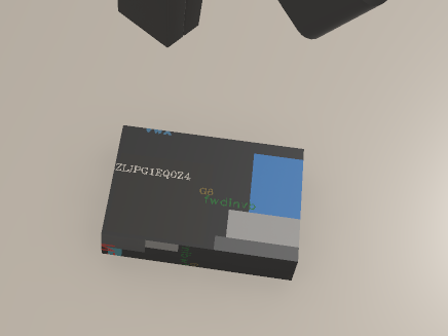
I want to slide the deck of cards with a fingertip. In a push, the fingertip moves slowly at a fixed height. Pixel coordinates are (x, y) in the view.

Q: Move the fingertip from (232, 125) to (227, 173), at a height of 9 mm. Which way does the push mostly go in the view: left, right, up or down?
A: down

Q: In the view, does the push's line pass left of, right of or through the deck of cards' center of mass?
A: Right of it

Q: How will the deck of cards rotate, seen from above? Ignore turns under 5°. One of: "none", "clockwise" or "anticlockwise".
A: clockwise
